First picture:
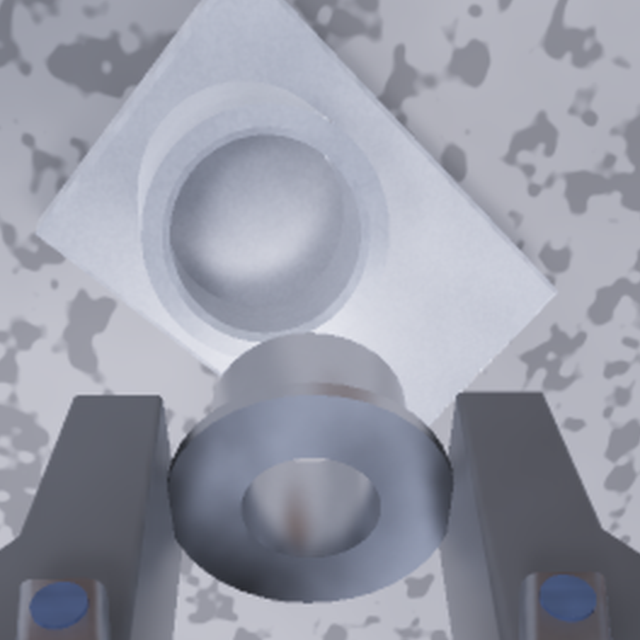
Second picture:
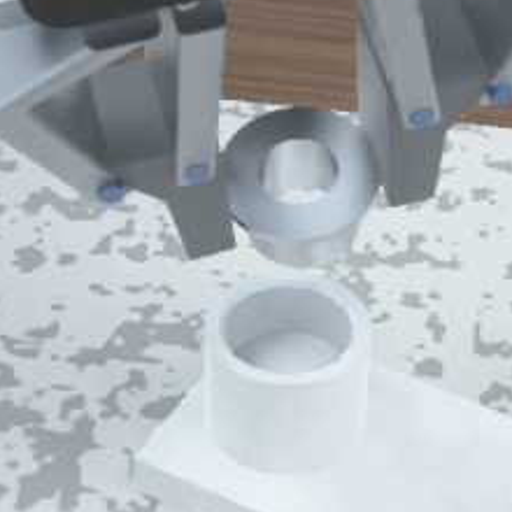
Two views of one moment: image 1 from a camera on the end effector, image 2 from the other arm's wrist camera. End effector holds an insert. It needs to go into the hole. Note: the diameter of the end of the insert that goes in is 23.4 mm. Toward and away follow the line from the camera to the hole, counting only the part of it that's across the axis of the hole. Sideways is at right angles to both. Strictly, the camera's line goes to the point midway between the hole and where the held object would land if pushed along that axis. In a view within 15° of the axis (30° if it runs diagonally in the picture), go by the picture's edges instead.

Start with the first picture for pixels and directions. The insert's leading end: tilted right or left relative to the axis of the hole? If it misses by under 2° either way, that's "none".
right

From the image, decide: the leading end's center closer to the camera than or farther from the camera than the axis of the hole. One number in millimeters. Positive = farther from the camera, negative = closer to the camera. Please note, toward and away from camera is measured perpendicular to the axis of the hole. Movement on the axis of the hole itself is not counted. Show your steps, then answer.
The first picture: leading end at (309, 414), hole at (268, 240)
The second picture: leading end at (303, 218), hole at (288, 325)
Let g be the gap along the axis, d the offset away from the first picture's camera, and s the offset to the right in the first picture
s ≈ -4.9 mm
In the first picture it looks 19.7 mm out along the axis: 0.27 g + 0.96 d + 0.06 s = 19.7
In the second picture it looks 21.4 mm out along the axis: 0.73 g - 0.53 d + 0.42 s = 21.4
Solving: g = 39.2 mm, d = 9.8 mm
Final answer: +9.8

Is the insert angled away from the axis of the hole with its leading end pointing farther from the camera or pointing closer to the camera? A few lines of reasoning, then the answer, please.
Leading end at (309, 414)
10 mm back along its center line: (310, 470)
If it were straight, that would be at (323, 450)
The difference has a component of 14.7 px farther from the camera
At about 7.87 px/mm, that's 14.7 / 7.87 = 1.9 mm
Its tail end leans asin(1.9 / 10) = 11° that way, so its leading end points closer to the camera
Final answer: closer

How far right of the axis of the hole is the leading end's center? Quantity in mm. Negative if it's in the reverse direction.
-4.9
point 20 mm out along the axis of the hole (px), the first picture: (288, 278)
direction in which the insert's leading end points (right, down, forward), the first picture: [-0.03, -0.74, 0.67]
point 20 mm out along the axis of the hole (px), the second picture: (290, 256)
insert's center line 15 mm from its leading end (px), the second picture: (299, 175)
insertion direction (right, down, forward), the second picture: [-0.07, 0.79, 0.61]
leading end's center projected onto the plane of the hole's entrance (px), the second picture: (297, 359)
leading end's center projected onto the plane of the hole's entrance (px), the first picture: (266, 314)

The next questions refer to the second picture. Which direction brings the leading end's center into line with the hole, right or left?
left
